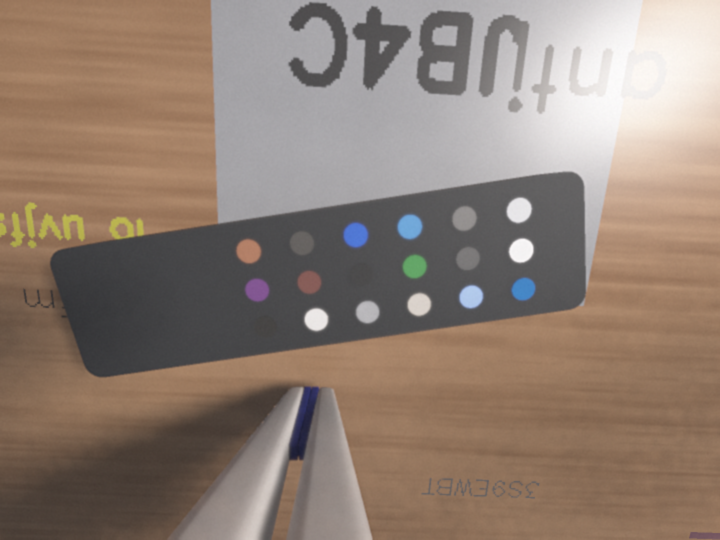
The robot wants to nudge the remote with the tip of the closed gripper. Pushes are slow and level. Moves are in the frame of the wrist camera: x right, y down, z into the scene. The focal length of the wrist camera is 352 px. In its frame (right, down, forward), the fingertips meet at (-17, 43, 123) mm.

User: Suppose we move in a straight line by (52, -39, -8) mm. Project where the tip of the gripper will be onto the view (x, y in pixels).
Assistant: (466, 281)

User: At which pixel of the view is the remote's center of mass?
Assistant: (324, 274)

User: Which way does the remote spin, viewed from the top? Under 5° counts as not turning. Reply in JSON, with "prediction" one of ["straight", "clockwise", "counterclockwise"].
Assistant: {"prediction": "counterclockwise"}

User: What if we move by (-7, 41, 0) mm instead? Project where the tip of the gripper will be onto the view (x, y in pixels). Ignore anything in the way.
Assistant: (291, 510)
